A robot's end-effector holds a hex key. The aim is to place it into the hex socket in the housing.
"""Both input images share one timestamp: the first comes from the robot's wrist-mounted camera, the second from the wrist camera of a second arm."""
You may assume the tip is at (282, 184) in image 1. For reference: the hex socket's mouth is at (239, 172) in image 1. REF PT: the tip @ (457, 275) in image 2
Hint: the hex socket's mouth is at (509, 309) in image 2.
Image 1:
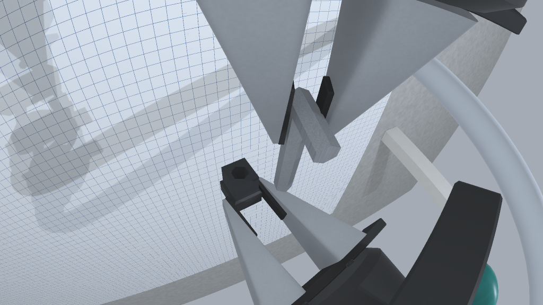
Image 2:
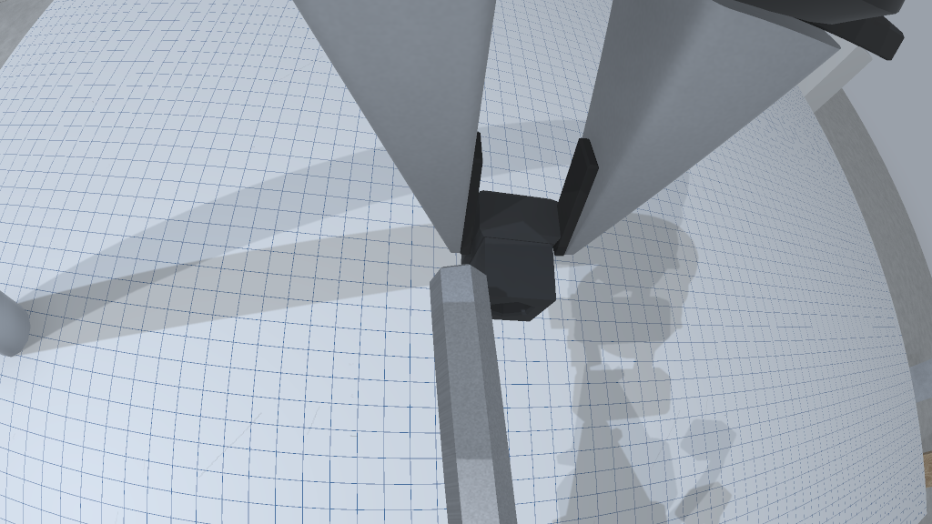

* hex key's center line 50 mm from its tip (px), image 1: (297, 124)
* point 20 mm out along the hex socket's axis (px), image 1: (238, 146)
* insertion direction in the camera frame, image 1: [-0.06, 0.69, 0.72]
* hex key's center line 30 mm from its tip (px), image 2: (475, 454)
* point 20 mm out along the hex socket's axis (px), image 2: (511, 401)
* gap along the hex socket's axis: 0.8 mm
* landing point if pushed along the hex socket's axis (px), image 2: (457, 271)
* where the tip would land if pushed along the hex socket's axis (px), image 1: (282, 185)
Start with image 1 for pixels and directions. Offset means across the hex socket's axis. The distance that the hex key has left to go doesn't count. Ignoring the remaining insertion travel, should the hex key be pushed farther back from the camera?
Yes.
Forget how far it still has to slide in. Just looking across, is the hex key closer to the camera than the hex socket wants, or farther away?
closer
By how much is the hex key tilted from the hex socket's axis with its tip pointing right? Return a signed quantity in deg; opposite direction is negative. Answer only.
-1
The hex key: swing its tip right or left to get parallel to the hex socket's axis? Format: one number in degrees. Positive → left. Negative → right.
-1
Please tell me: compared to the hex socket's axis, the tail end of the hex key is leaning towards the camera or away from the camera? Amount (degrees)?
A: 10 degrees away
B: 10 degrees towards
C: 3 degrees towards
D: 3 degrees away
B
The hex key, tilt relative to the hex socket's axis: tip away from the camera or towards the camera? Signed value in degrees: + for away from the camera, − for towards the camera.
+10
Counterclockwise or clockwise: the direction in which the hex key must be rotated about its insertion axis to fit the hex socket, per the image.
counterclockwise
